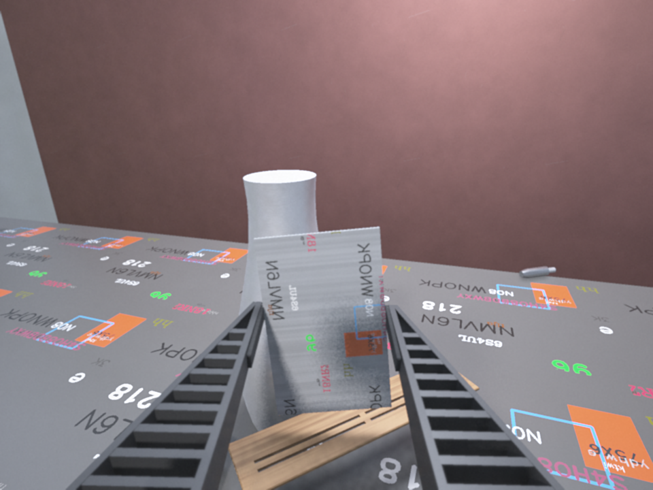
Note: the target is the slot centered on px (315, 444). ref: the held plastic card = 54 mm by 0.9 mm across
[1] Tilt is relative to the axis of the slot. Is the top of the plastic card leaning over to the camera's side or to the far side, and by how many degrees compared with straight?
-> To the far side, 8 degrees.
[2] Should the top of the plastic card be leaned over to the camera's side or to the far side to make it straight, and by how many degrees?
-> To the camera's side, 8 degrees.
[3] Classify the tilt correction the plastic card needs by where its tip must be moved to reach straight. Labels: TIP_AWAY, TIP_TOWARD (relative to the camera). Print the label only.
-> TIP_AWAY
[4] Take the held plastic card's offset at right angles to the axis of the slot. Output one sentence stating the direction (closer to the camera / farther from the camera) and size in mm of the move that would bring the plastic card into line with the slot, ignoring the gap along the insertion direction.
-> Move it 9.5 mm closer to the camera.
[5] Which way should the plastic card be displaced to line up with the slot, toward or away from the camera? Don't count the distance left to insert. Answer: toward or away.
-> toward
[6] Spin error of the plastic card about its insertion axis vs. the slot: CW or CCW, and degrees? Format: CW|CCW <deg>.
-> CW 29
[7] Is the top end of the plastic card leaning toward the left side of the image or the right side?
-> Left side
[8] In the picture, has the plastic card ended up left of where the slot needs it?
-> No
